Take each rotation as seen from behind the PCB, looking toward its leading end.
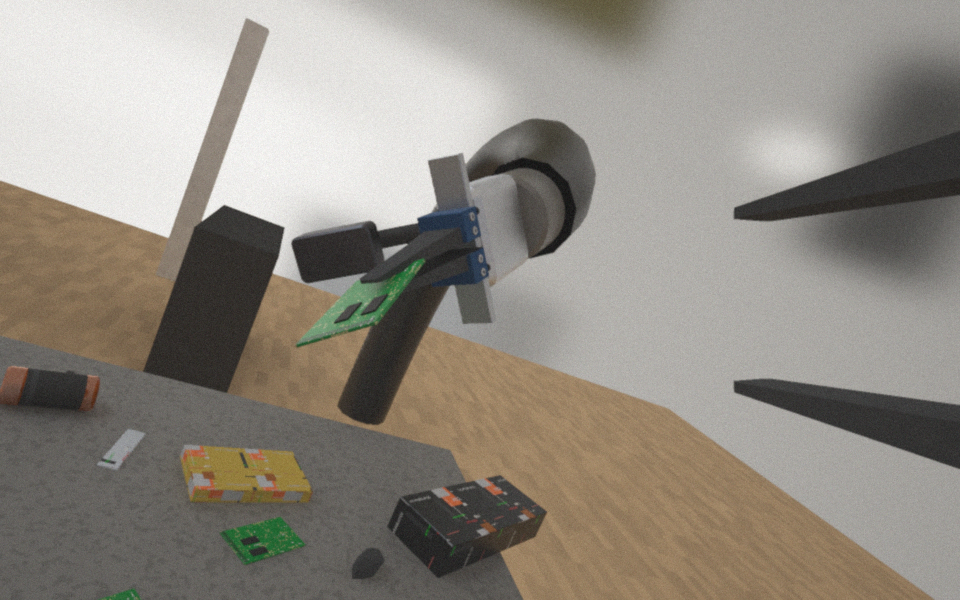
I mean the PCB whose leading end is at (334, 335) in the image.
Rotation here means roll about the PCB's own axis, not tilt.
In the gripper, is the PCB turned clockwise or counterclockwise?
Clockwise

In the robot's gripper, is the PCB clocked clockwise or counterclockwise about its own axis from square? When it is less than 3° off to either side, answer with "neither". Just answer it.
Clockwise
